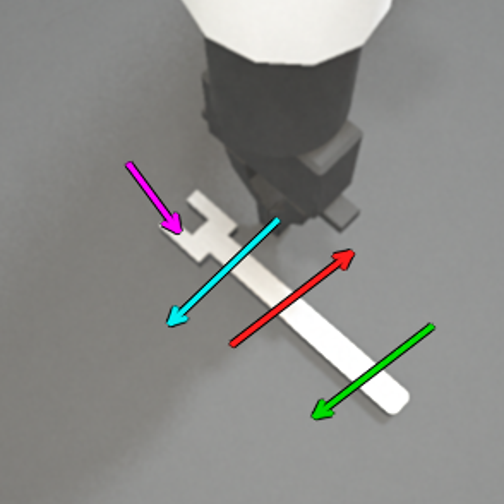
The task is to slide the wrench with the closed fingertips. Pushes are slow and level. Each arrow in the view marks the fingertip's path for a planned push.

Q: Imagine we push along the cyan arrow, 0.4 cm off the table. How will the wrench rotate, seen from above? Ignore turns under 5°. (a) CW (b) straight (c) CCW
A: c
